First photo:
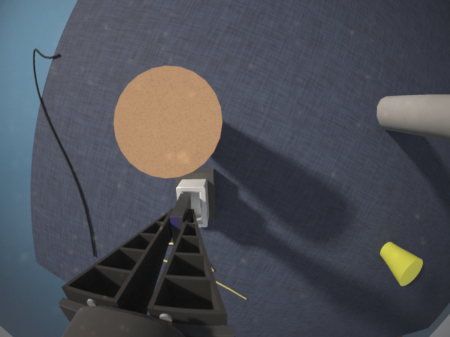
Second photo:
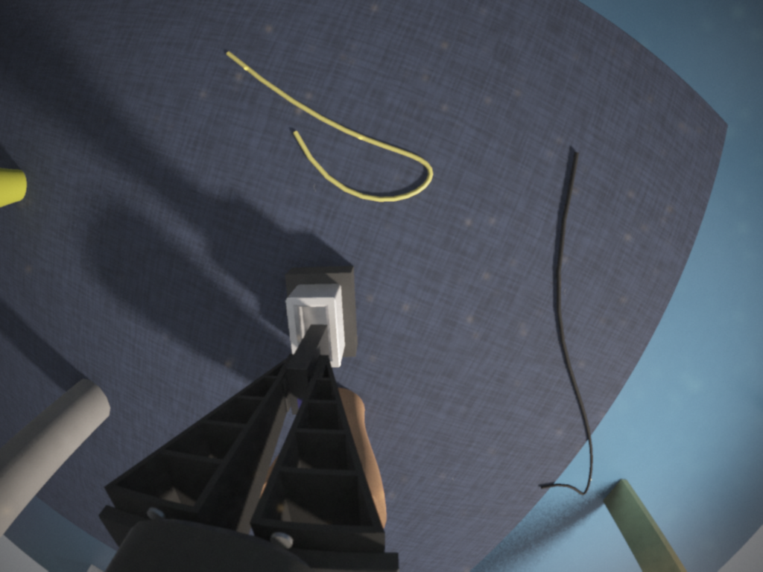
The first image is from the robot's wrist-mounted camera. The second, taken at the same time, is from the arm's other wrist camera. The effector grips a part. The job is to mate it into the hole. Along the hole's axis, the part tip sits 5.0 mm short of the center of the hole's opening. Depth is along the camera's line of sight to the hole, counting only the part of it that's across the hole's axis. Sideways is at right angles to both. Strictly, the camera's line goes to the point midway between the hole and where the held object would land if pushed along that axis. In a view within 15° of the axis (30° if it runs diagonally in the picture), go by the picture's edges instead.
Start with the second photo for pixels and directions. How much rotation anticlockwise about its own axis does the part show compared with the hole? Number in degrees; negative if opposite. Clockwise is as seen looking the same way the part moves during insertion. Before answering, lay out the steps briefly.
Across its tip, its midline runs from (312, 344) to (328, 345)
Matched to the hole, that would run from (312, 344) to (328, 344)
So it's rolled about 1° clockwise
Answer: -1
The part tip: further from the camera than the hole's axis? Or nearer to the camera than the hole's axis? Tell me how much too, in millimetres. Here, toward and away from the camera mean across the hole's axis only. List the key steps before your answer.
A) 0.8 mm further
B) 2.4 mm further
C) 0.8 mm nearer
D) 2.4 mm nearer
The second photo: tip at (320, 344), hole at (313, 334)
The first photo: tip at (186, 205), hole at (192, 208)
Let g be the gap along the axis, d the offset away from the second photo's camera, and s the offset to the right in the second photo
s ≈ 7.0 mm
In the second photo it looks 4.2 mm out along the axis: 0.44 g + 0.9 d - 0.03 s = 4.2
In the first photo it looks -0.5 mm out along the axis: 0.43 g - 0.9 d - 0.07 s = -0.5
Solving: g = 5.1 mm, d = 2.4 mm
Answer: B
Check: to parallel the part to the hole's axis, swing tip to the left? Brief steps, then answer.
Tip at (320, 344)
50 mm back along its center line: (302, 386)
If it were straight, that would be at (305, 386)
The difference has a component of 2.9 px to the left
At about 1.98 px/mm, that's 2.9 / 1.98 = 1.5 mm
Its tail end leans asin(1.5 / 50) = 2° that way, so its tip points to the right
Answer: Yes
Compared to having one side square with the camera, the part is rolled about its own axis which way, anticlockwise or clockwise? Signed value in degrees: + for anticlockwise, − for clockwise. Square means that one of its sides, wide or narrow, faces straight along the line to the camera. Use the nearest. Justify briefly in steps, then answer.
Across its tip, its midline runs from (312, 344) to (328, 345)
Square to the camera, that would run from (313, 341) to (328, 348)
So it's rolled about 25° anticlockwise
Answer: 25
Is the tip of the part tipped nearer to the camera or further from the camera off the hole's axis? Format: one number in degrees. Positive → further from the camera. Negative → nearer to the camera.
-1
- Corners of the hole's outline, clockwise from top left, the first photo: (182, 193), (199, 192), (201, 222), (185, 222)
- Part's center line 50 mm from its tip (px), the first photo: (178, 228)
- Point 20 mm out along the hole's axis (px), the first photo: (189, 216)
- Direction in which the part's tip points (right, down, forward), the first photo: [-0.04, -0.23, 0.97]
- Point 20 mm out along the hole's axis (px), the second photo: (307, 347)
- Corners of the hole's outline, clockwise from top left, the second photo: (296, 307), (325, 307), (329, 358), (302, 358)
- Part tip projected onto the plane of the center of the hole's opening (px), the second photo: (321, 341)
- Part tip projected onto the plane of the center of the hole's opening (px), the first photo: (186, 203)
